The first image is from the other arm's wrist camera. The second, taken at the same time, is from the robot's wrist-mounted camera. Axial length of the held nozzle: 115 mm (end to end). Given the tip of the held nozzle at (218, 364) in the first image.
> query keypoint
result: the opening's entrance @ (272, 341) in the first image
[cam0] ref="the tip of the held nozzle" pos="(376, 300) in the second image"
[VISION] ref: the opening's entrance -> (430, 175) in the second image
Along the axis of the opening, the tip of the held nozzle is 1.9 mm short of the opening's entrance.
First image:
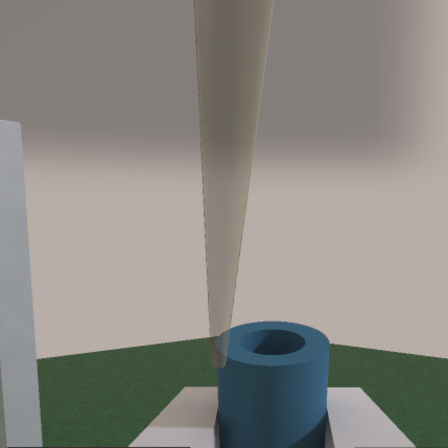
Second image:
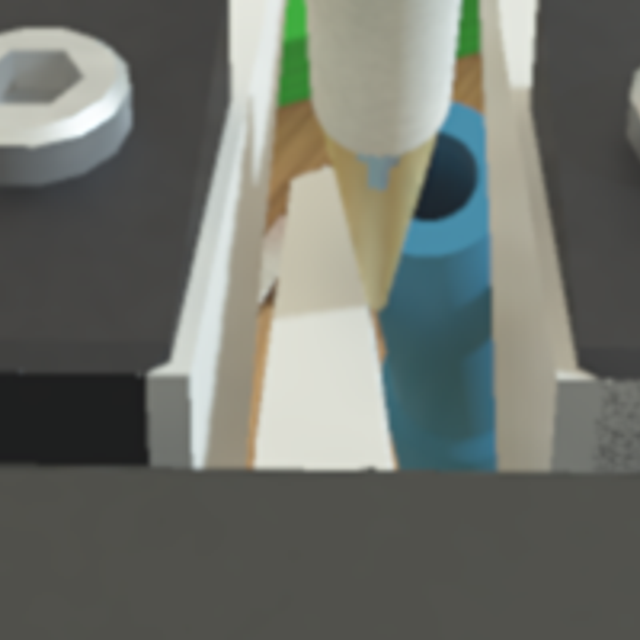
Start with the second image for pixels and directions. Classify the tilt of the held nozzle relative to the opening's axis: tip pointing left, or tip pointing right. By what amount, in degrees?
Left, 4°

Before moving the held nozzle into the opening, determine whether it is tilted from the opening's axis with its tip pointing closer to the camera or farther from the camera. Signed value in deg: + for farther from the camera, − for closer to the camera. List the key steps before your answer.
If it were straight, the held nozzle would be seen about 22° from end-on
It's seen about 15° from end-on
Its tail end leans 22 - 15 = 7° closer to the camera, so its tip points farther from the camera
Answer: 7

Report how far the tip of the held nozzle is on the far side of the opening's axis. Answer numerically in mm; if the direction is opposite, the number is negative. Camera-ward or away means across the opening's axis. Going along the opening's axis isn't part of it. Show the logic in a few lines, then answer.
The second image: tip at (376, 300), opening at (430, 175)
The first image: tip at (218, 364), opening at (272, 341)
Let g be the gap along the axis, d the offset away from the second image's camera, and s the offset to the right in the second image
s ≈ -6.3 mm
In the second image it looks -9.0 mm out along the axis: 0.43 g + 0.9 d + 0.04 s = -9.0
In the first image it looks -2.5 mm out along the axis: 0.92 g + 0.39 d + 0.01 s = -2.5
Solving: g = 1.8 mm, d = -10.6 mm
Answer: -10.6
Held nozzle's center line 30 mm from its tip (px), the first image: (231, 59)
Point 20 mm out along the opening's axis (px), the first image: (272, 176)
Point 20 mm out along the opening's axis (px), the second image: (412, 62)
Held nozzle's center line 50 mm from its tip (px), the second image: (381, 62)
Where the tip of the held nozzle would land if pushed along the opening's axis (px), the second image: (378, 309)
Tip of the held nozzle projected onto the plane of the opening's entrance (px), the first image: (218, 379)

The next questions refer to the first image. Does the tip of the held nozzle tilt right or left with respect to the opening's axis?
Left

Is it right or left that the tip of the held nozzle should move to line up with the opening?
Right

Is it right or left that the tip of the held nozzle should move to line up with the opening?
Right
